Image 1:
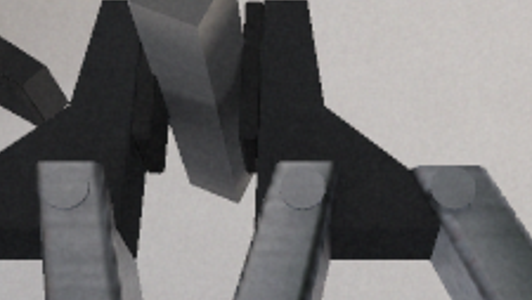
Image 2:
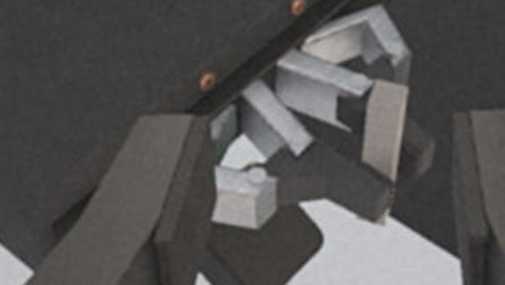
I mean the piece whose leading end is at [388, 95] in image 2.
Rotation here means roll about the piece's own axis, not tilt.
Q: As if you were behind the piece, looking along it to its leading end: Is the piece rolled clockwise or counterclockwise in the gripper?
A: clockwise
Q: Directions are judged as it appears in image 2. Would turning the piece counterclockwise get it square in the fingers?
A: no
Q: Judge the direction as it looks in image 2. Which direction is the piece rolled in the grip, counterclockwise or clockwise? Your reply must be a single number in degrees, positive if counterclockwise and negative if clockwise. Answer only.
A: 23.1
